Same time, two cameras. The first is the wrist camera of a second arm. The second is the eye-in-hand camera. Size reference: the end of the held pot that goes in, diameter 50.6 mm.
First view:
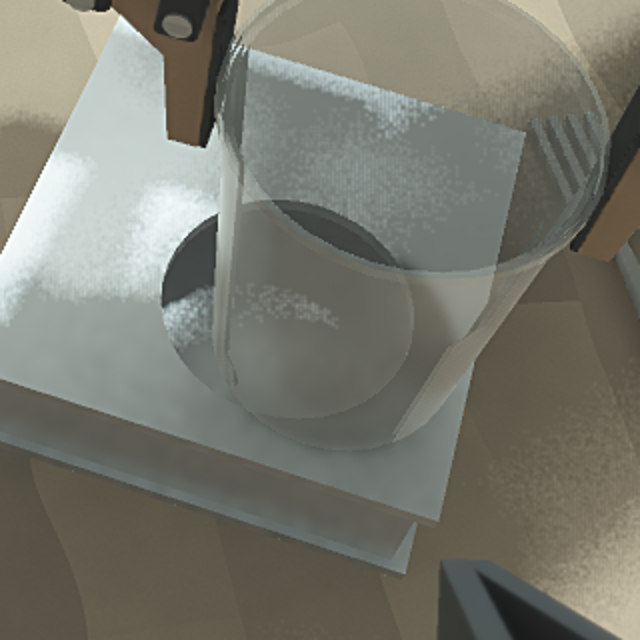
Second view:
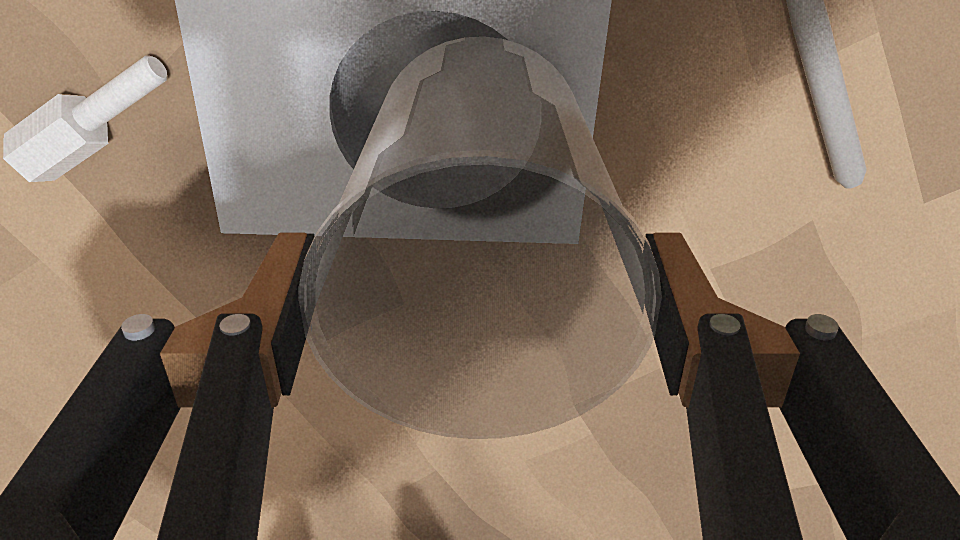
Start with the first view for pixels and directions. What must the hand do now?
Shift the held pot 11 mm left and 4 mm away from the camera. Then guide it straight in.
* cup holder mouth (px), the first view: (288, 303)
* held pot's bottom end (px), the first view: (335, 336)
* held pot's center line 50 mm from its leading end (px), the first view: (386, 191)
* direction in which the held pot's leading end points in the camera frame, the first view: [-0.11, 0.55, 0.83]
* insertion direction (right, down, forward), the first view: [-0.11, 0.55, 0.83]
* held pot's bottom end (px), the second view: (480, 135)
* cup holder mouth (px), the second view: (435, 117)
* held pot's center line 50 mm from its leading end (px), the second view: (480, 248)
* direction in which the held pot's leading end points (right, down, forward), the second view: [0.00, -0.59, 0.81]
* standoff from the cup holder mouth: 0 mm
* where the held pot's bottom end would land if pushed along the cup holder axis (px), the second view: (480, 135)
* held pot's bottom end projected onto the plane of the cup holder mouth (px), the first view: (335, 337)
